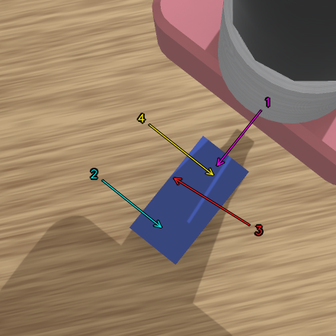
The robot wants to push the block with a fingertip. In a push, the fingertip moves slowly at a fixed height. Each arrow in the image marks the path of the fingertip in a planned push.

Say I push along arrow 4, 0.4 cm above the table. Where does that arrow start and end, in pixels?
From [149, 124] to [212, 174]

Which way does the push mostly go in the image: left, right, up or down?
right

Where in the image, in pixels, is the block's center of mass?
[189, 200]

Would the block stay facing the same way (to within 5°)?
No.
